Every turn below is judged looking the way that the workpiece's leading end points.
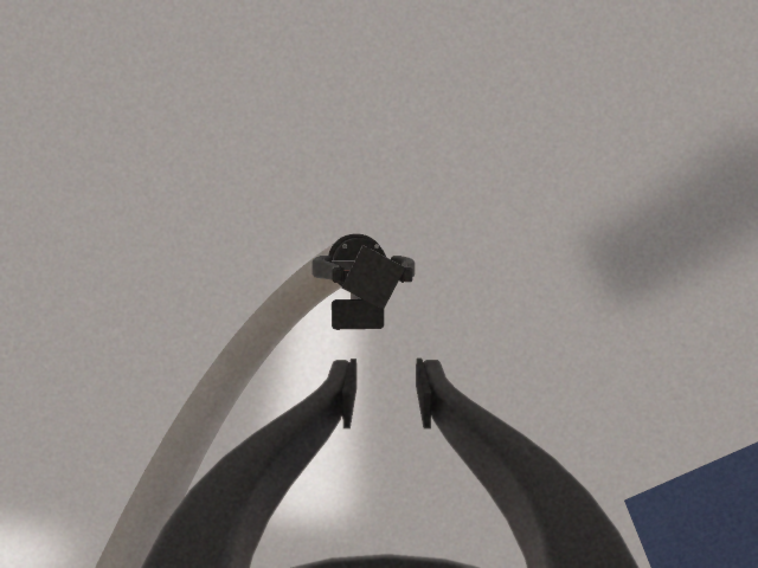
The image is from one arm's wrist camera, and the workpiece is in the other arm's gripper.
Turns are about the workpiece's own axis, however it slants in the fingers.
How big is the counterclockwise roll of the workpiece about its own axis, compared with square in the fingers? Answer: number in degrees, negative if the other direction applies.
+27
